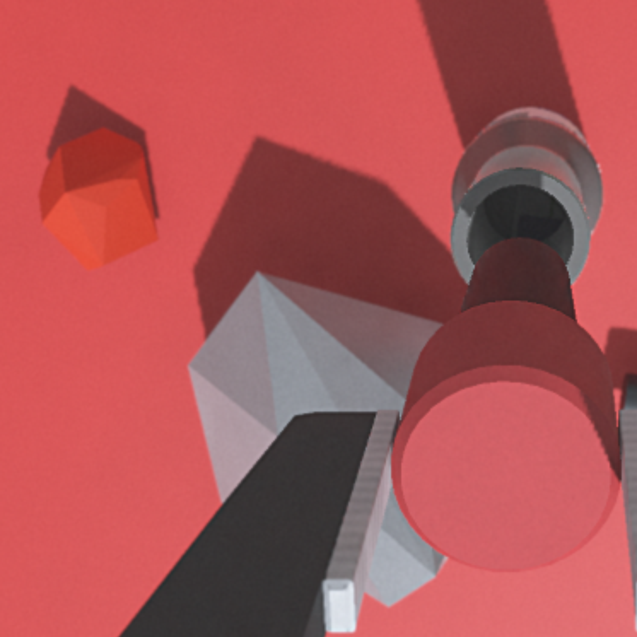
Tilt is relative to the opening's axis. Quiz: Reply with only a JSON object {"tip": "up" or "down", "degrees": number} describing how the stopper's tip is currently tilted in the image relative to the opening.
{"tip": "up", "degrees": 11.6}

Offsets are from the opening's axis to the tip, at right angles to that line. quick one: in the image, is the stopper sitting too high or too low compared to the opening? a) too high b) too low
b
